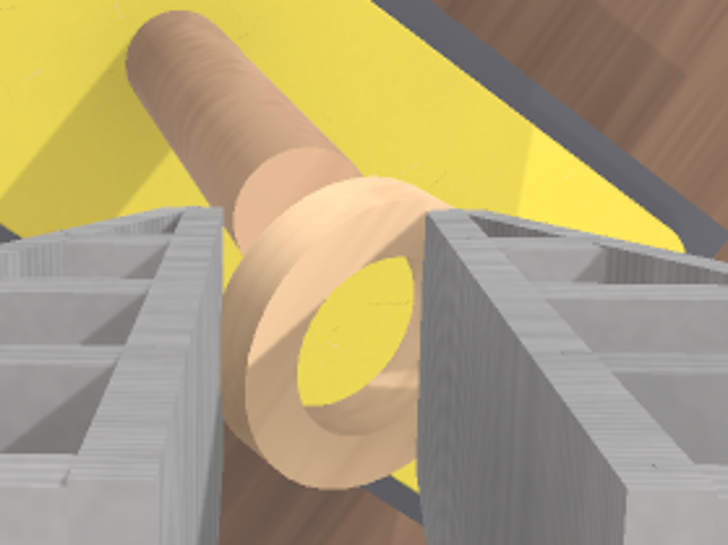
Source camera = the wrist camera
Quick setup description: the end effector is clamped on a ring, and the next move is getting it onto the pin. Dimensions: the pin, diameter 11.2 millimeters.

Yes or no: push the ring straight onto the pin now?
No. Swing the ring's rear end 20 degrees to the left and 5 degrees toward the top of the picture, pivoting on its leading end. Shift the ring 3 mm to the right. Then guide it straight on.
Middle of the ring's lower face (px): [337, 319]
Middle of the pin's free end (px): [303, 216]
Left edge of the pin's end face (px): [233, 220]
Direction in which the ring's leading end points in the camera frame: [-0.51, -0.37, 0.78]
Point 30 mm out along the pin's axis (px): [424, 364]
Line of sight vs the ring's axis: 44 degrees
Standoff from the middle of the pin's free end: 22 mm
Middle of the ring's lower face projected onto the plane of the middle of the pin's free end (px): [261, 216]
